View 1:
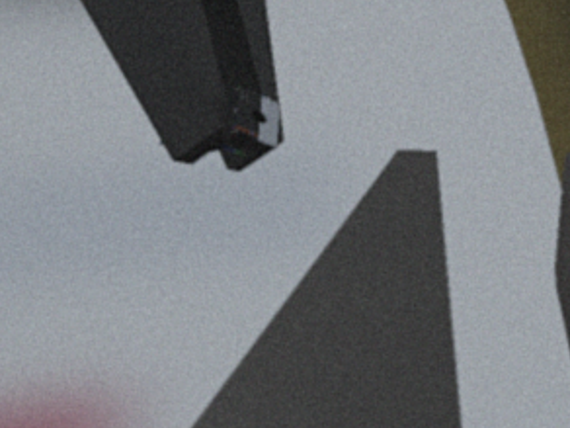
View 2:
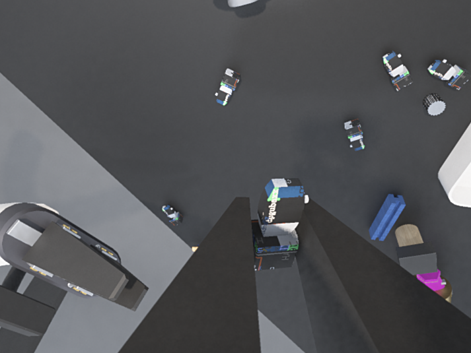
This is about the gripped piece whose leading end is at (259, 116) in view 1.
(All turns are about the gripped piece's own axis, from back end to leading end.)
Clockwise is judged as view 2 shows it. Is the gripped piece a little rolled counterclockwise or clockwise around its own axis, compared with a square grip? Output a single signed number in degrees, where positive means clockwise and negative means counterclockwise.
-12

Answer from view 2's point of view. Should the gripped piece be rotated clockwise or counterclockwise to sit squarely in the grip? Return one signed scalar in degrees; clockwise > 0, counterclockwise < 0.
12
